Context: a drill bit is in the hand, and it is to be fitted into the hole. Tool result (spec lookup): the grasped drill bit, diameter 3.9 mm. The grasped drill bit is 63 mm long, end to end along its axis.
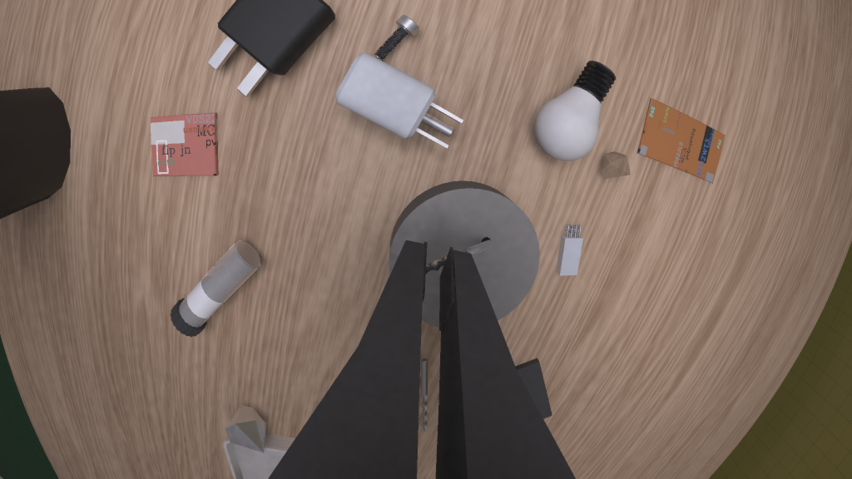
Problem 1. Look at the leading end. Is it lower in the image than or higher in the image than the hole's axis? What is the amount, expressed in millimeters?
higher, 0.3 mm
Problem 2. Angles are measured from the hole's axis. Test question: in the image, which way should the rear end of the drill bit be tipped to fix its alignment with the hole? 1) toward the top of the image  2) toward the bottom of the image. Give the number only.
2
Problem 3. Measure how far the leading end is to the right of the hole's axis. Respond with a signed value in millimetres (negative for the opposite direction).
+0.6
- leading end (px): (489, 243)
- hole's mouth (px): (486, 241)
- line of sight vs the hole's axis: 23°
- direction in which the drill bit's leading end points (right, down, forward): [0.49, -0.13, 0.86]
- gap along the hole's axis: 4.0 mm
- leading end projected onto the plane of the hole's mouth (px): (487, 241)
